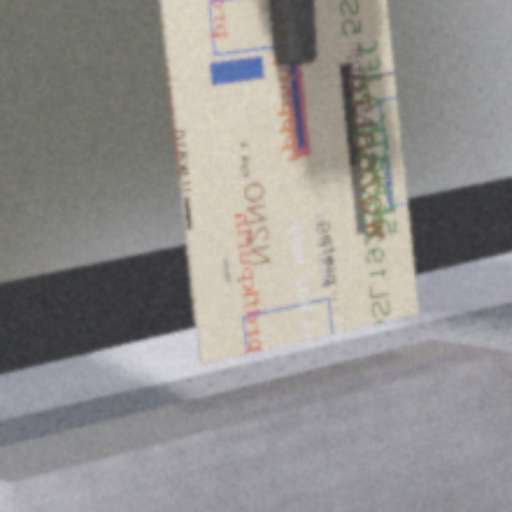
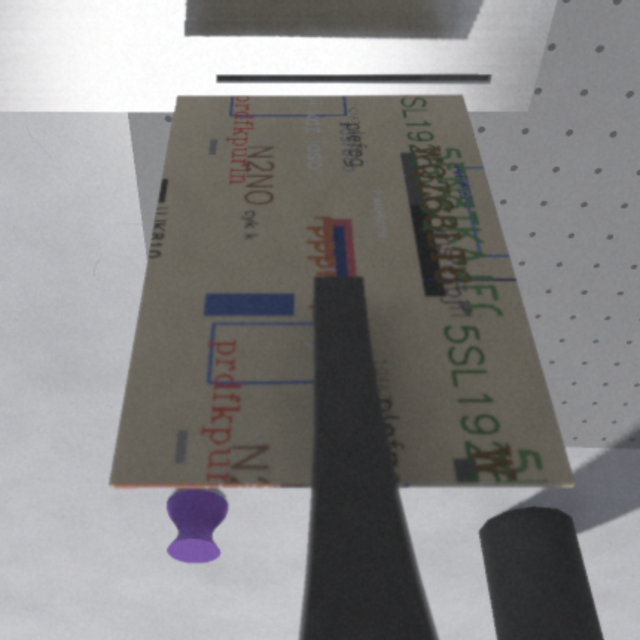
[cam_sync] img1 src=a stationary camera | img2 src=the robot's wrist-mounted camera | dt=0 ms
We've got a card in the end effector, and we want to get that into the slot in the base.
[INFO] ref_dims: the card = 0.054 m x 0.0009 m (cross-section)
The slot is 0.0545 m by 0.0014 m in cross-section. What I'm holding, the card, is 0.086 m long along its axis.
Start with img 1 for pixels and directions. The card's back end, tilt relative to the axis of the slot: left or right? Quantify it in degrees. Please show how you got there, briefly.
Tip at [313, 338]
50 mm back along its center line: [287, 95]
If it were straight, that would be at [289, 95]
The difference has a component of 2.5 px left
At about 4.98 px/mm, that's 2.5 / 4.98 = 0.5 mm
Its back end leans asin(0.5 / 50) = 1° that way, so its tip points right
=> 1° left
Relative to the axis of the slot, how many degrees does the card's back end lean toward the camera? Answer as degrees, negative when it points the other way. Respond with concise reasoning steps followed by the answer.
If it were straight, the card would be seen about 79° from end-on
It's seen about 81° from end-on
Its back end leans 81 - 79 = 2° away from the camera, so its tip points toward the camera
=> -2
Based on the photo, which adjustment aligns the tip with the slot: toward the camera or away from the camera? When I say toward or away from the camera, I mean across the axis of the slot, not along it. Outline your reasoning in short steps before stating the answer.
Img 1: tip at [313, 338], slot at [353, 383]
Img 2: tip at [319, 96], slot at [353, 79]
Let g be the gap along the axis, d the offset away from img 1's camera, and s the offset to the right in img 1
s ≈ -7.3 mm
In img 1 it looks 9.9 mm out along the axis: 0.98 g + 0.21 d = 9.9
In img 2 it looks 2.2 mm out along the axis: 0.51 g - 0.62 d + 0.6 s = 2.2
Solving: g = 10.5 mm, d = -2.0 mm
=> away
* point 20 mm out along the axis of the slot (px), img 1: [344, 287]
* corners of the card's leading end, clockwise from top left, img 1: [205, 363], [410, 315], [413, 315], [208, 363]
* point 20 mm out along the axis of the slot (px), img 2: [358, 137]
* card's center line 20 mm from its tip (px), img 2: [323, 157]
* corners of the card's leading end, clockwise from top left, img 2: [183, 94], [455, 93], [454, 98], [184, 98]
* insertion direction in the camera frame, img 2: [0.00, -0.76, 0.65]
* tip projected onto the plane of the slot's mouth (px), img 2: [318, 66]
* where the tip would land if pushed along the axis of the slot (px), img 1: [318, 389]
